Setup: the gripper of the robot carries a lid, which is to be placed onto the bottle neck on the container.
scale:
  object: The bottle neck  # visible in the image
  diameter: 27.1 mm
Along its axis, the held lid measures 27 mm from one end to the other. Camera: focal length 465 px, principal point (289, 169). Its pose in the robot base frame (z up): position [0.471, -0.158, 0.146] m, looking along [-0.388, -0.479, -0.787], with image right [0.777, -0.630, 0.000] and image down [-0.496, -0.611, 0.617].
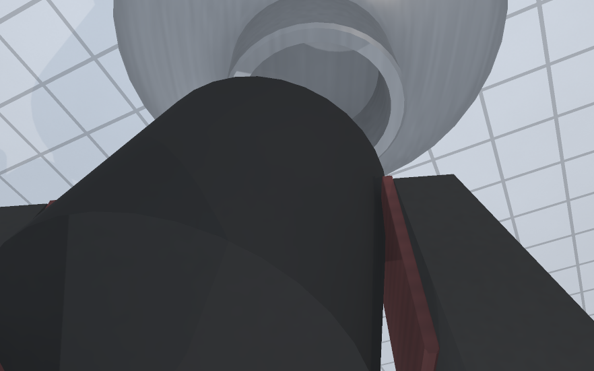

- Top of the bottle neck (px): (314, 114)
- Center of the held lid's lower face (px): (263, 194)
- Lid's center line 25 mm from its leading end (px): (180, 360)
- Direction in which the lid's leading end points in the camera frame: [0.20, -0.46, 0.86]
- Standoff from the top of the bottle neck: 15.6 mm
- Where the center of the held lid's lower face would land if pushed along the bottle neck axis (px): (267, 126)
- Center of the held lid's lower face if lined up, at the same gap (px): (320, 181)

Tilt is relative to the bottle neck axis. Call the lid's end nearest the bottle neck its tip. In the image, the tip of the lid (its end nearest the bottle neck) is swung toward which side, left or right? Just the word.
right

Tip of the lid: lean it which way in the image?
Left

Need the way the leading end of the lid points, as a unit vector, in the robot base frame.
[0.05, -0.26, -0.96]

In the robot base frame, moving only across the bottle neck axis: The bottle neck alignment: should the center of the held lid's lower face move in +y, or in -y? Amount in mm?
-y, 2.8 mm

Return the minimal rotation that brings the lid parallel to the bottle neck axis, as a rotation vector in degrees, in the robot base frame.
[15, 3, 0]

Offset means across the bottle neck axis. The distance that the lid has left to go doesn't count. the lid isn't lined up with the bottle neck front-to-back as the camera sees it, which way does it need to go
forward, toward the camera

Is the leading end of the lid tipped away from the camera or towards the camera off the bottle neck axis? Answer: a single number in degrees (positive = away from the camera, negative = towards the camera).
10

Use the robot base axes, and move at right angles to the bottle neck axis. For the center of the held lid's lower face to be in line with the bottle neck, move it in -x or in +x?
+x
